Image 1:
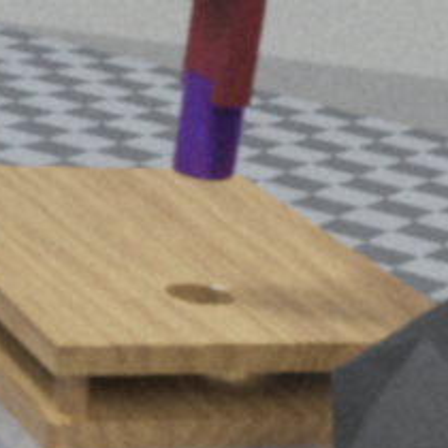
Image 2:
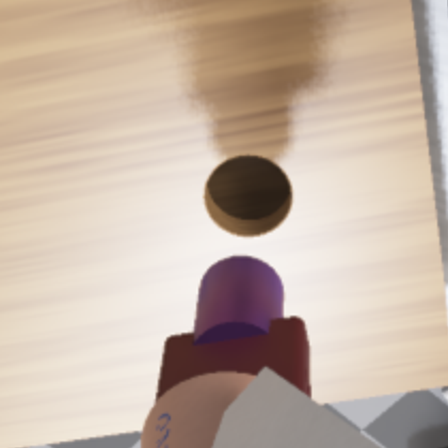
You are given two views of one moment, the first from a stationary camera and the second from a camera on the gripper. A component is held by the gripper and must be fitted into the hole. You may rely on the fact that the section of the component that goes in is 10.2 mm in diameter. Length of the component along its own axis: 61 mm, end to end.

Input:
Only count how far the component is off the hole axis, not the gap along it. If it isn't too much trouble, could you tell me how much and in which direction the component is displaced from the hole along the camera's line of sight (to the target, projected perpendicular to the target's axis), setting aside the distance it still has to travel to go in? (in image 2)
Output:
3 mm away from the camera
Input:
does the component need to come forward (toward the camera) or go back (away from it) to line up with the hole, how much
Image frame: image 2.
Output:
forward, 3 mm
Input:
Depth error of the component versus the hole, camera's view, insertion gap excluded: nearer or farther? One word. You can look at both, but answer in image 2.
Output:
farther
